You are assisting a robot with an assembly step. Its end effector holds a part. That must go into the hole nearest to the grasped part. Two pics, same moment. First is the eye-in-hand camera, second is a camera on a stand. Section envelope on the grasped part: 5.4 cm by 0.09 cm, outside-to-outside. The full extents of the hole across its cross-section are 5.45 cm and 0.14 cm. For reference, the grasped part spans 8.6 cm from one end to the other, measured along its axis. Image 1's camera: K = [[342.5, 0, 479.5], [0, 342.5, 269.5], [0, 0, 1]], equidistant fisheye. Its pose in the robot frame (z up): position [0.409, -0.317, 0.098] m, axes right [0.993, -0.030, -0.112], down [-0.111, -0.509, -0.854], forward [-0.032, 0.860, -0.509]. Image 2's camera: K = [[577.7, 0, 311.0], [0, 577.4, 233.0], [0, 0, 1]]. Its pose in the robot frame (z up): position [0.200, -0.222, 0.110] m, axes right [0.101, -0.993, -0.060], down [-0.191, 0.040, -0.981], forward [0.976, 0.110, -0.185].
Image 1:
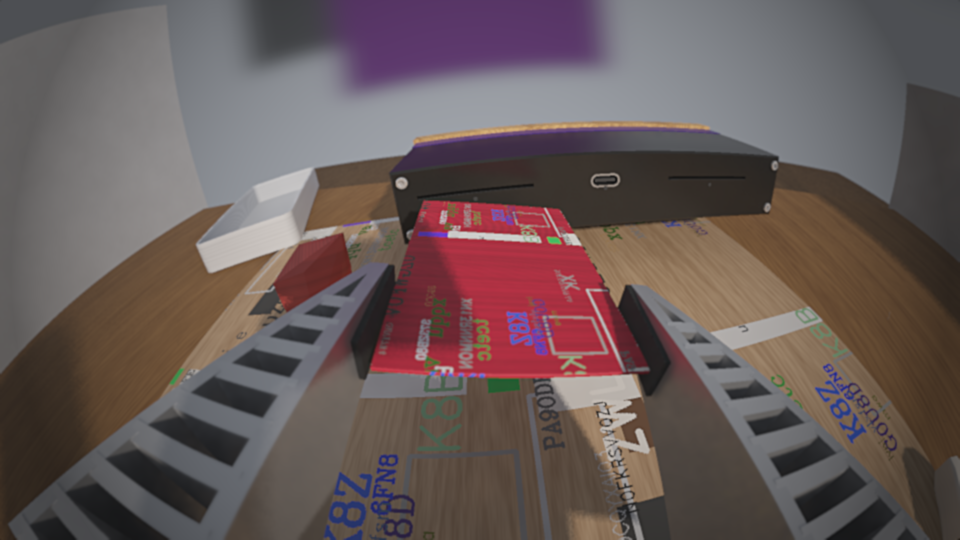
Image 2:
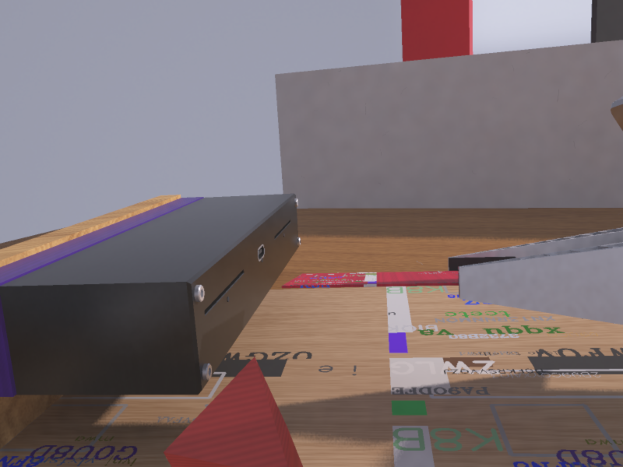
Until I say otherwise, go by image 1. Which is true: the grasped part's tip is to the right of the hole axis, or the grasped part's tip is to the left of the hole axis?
right

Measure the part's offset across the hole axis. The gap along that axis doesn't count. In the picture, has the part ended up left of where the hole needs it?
No

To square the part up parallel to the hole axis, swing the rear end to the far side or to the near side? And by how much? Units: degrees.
1° to the near side

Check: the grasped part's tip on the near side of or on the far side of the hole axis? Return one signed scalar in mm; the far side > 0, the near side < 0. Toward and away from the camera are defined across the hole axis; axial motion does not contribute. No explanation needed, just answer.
-1.5

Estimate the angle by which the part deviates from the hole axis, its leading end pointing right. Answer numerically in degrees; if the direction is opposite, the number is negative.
-1

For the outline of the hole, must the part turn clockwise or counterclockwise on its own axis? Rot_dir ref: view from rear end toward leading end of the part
counterclockwise
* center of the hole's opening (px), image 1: (474, 191)
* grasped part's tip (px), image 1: (492, 205)
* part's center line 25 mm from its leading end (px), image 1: (497, 231)
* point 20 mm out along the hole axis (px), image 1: (474, 205)
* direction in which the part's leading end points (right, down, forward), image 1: [-0.03, -0.52, 0.85]
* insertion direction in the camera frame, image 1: [-0.01, -0.51, 0.86]
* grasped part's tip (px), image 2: (293, 280)
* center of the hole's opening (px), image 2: (226, 289)
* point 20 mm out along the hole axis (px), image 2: (278, 288)
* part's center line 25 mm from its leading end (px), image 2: (358, 278)
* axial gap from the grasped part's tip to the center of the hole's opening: 24.3 mm
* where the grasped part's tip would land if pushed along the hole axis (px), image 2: (231, 281)
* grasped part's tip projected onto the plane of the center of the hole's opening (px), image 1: (490, 187)

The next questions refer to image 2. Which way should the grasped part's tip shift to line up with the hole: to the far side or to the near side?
near side

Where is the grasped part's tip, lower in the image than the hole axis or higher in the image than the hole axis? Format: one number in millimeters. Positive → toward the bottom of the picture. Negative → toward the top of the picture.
-3.0

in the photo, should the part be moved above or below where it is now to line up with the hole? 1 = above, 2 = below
2
